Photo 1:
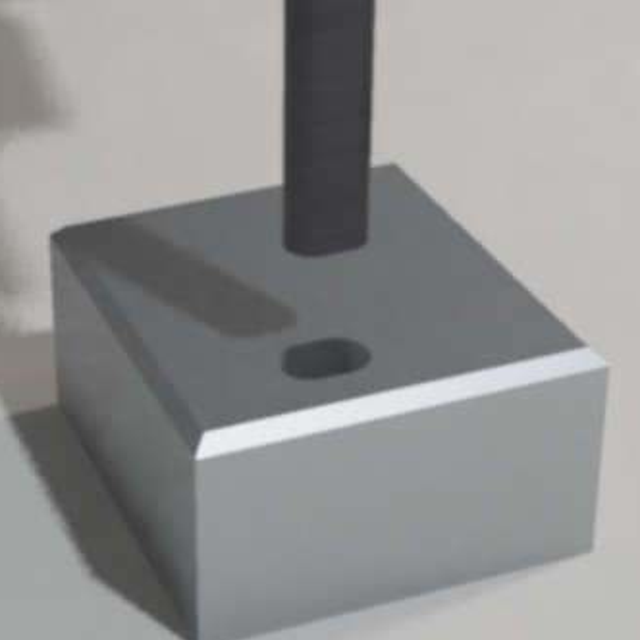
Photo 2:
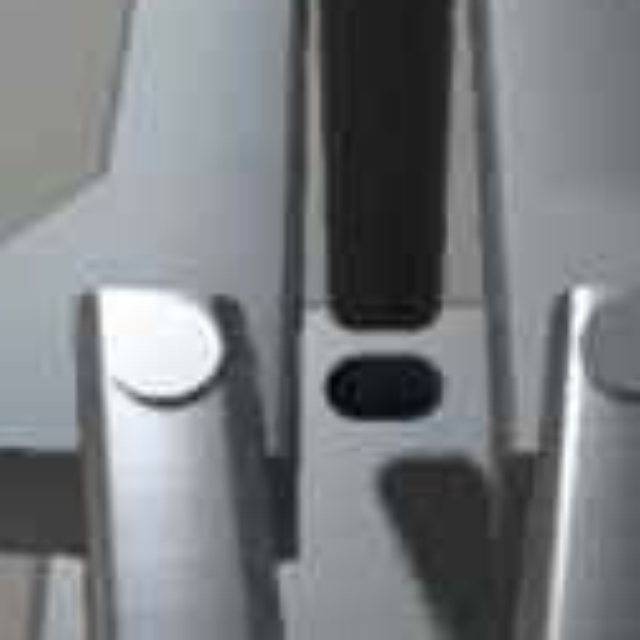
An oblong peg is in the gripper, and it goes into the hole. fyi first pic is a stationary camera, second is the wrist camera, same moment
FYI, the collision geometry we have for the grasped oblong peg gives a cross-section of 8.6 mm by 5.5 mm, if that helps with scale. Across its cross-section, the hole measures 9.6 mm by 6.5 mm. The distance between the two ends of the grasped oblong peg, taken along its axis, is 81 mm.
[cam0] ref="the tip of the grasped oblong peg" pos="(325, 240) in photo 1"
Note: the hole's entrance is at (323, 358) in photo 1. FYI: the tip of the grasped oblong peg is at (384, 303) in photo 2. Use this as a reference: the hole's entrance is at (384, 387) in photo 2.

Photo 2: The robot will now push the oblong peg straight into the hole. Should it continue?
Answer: Yes. It's lined up and straight, so push it straight in.
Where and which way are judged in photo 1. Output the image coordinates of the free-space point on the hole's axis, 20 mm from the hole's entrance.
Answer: (326, 180)
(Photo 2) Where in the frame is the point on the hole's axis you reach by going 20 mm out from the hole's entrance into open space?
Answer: (385, 257)
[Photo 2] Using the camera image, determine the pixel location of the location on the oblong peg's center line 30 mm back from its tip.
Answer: (385, 64)
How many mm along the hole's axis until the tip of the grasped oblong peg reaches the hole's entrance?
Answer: 14 mm
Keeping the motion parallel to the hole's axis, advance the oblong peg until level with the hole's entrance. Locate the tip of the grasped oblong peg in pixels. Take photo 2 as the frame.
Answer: (384, 387)
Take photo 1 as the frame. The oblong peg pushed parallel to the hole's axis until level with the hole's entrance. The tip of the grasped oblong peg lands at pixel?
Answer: (323, 358)
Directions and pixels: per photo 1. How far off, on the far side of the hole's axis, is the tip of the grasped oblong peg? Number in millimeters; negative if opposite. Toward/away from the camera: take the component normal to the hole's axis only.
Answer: 0
